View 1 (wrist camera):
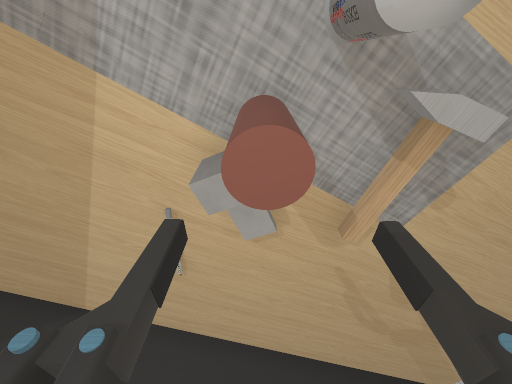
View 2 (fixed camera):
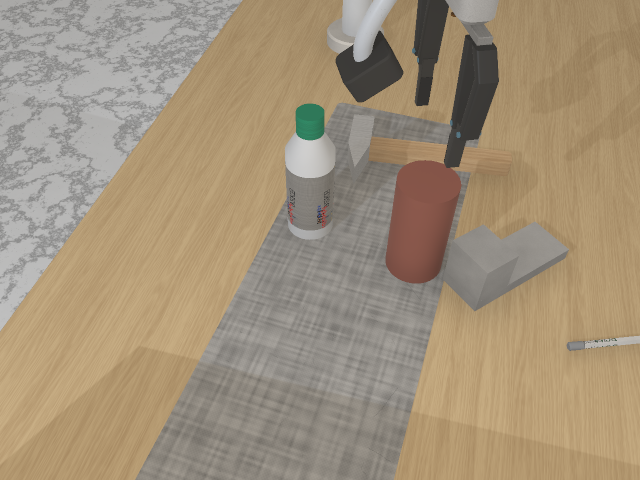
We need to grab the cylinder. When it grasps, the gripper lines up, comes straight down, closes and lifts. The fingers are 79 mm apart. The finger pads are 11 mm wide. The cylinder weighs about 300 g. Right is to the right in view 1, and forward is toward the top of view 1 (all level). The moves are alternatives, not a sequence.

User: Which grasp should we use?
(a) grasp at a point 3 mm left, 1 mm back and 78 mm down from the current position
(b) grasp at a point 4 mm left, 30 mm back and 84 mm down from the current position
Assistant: (a)

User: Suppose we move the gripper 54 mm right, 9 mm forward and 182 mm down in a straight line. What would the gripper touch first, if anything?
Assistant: The cylinder

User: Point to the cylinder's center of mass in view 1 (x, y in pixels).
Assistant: (265, 142)

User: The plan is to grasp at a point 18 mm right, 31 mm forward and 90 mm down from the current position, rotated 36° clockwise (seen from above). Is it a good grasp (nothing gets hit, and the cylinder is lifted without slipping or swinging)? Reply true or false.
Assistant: false

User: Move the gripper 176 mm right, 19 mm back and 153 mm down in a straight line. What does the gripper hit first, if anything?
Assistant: The cylinder

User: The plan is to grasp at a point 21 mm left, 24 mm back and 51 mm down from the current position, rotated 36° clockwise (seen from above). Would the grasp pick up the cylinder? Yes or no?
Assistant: No

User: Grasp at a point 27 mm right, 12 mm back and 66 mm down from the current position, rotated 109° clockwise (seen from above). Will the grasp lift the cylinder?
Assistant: No.

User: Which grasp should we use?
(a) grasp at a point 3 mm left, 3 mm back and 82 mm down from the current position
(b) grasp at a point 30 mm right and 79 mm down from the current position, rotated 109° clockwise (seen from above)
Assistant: (a)

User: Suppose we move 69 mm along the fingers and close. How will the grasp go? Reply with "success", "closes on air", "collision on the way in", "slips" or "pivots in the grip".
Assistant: success

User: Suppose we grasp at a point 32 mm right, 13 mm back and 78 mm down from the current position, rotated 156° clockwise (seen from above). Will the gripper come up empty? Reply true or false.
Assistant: true

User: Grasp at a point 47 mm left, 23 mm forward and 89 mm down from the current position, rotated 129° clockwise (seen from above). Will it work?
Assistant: No

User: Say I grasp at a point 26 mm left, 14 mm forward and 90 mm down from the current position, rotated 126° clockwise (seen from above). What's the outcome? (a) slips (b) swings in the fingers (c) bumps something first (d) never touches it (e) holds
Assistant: a
